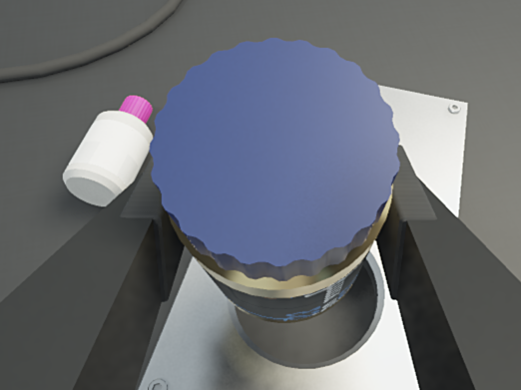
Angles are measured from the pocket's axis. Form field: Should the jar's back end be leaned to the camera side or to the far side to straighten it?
The back end should be leaned 13.9° to the far side.
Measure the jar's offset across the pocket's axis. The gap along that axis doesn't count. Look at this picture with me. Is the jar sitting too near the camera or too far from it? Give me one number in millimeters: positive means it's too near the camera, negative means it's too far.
-0.6 mm
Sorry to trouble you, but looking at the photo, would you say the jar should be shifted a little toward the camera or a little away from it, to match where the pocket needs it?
toward
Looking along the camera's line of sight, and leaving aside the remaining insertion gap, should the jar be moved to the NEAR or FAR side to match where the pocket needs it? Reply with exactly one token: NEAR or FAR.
NEAR
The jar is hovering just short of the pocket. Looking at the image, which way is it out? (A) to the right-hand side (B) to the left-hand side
B
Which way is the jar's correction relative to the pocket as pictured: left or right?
Right
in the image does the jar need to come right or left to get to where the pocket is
right
